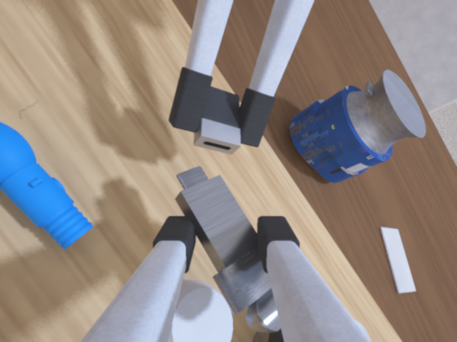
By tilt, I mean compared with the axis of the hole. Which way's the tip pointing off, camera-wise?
Toward the camera.

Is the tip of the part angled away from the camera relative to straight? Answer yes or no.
no

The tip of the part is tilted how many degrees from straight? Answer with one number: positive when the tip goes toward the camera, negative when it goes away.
+7°

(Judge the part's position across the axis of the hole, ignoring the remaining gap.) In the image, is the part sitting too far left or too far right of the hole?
Left

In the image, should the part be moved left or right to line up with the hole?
Right

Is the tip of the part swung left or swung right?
It's swung left.

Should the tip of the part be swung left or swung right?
It should be swung right.

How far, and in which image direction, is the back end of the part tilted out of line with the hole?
32° to the right

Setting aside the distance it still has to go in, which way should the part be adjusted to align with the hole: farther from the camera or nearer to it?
Farther

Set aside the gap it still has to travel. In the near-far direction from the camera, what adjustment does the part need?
Move it farther from the camera.

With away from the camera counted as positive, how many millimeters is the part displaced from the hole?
-3.2 mm
